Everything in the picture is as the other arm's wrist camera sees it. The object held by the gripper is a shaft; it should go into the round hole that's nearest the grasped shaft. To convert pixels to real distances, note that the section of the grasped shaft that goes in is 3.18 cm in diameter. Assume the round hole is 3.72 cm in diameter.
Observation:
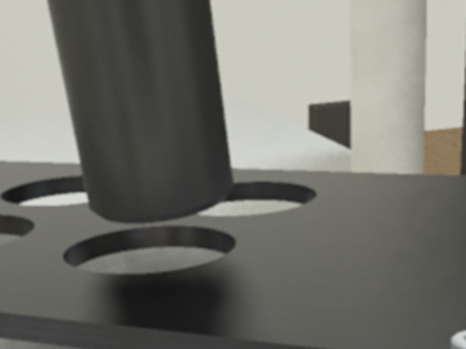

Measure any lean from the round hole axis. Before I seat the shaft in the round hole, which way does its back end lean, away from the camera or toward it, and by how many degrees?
Toward the camera, by 3.0 degrees.
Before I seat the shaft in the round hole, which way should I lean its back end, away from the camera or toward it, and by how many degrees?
Away from the camera, by 3.0 degrees.
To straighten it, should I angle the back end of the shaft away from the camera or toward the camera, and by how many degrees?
Away from the camera, 3.0 degrees
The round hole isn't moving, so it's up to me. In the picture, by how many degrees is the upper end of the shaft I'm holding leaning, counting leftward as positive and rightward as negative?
4.1°
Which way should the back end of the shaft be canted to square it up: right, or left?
It should be canted right.
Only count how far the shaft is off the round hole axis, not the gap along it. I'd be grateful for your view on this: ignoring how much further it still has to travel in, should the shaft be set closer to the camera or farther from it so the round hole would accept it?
closer
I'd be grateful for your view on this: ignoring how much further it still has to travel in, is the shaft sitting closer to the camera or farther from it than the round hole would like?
farther
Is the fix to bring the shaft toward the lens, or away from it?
Toward the lens, 7 mm.
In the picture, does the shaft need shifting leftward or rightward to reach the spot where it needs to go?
It needs shifting leftward.
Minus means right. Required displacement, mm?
4 mm
